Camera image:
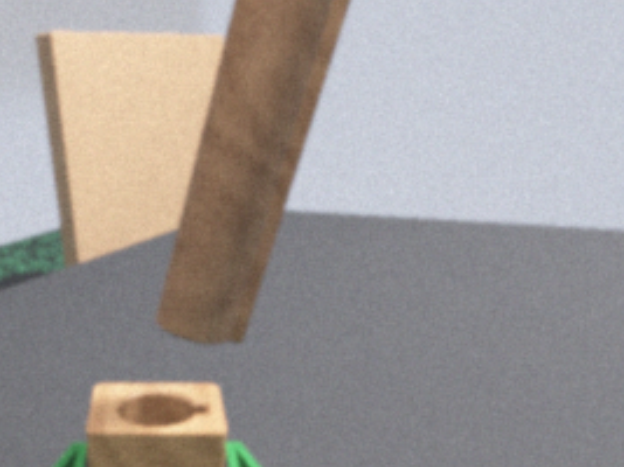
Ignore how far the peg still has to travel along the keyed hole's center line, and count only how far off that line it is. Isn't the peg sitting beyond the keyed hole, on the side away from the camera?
Yes
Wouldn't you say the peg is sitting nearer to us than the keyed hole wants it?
No
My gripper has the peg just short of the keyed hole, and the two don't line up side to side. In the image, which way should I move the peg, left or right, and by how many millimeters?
Left, 7 mm
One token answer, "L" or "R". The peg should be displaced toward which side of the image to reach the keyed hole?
L
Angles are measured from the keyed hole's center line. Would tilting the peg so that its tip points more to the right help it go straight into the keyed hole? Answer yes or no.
yes
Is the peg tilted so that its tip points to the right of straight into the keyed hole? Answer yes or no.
no
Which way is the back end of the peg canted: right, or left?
It's canted right.
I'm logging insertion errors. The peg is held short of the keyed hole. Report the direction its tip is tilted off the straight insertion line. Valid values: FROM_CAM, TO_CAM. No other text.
TO_CAM
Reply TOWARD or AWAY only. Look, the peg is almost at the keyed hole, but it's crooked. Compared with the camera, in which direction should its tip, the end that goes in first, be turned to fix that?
AWAY
